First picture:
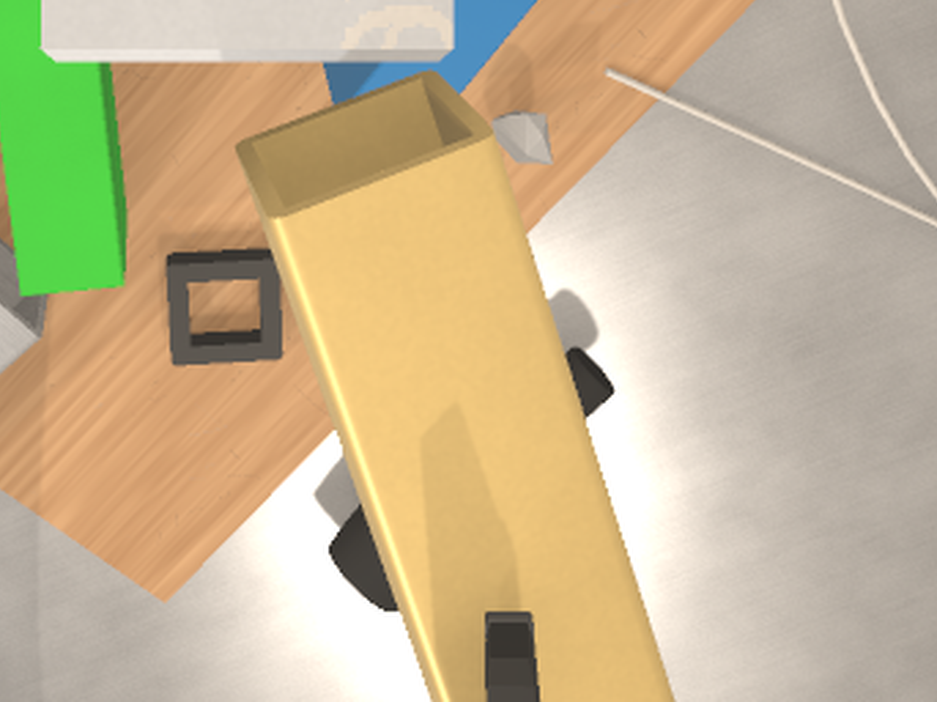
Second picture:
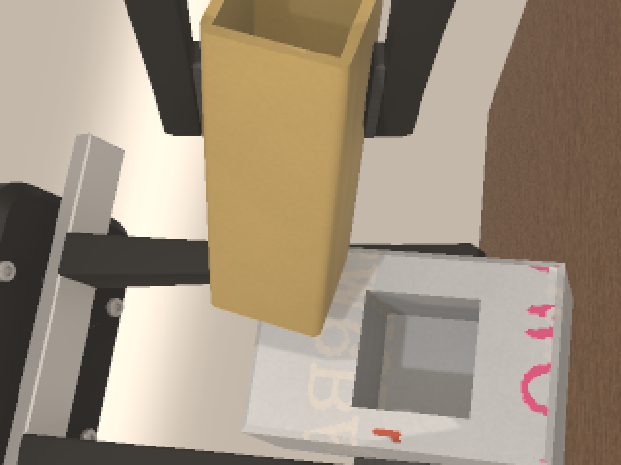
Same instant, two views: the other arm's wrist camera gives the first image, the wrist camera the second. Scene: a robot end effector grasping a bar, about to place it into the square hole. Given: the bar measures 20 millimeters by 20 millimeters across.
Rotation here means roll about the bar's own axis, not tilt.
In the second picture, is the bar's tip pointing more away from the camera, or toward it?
away

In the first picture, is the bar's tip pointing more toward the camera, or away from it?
toward

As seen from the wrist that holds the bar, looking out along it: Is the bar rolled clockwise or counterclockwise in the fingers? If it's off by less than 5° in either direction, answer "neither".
clockwise
